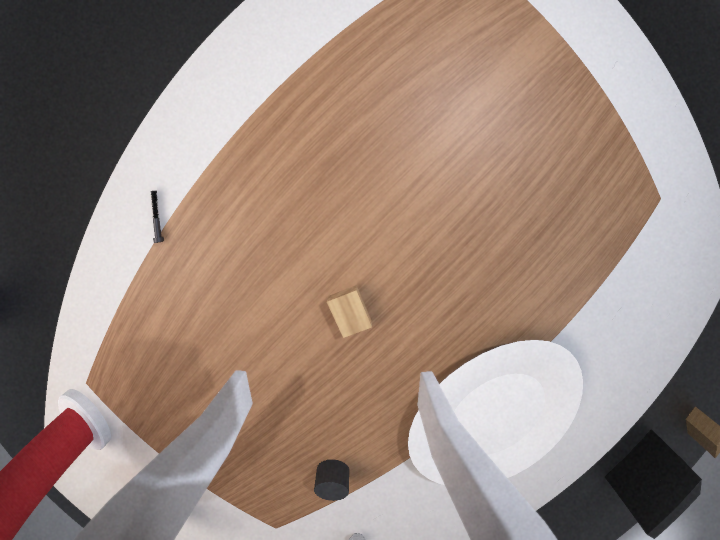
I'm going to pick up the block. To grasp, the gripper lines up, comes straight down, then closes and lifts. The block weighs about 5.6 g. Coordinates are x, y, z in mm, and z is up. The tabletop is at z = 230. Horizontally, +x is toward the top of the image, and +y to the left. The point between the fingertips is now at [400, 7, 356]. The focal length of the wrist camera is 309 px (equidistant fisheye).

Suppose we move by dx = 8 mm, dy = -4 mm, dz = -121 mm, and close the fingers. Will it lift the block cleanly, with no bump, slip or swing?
No.

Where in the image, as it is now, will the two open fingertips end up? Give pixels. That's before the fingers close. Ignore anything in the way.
[307, 282] and [394, 281]

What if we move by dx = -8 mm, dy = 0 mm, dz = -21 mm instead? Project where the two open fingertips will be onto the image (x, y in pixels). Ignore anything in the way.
[266, 376] and [408, 376]

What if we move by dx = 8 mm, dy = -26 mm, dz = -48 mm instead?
[327, 321] and [453, 318]

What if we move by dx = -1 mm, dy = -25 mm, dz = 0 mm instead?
[314, 394] and [481, 386]

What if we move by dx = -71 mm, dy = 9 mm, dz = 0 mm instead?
[259, 495] and [384, 500]

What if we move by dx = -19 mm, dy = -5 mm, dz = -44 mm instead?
[288, 372] and [409, 371]

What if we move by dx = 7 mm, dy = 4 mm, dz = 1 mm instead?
[235, 373] and [408, 375]

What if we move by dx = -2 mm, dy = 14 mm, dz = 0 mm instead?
[216, 389] and [379, 395]

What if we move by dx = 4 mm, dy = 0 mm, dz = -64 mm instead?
[284, 317] and [398, 316]
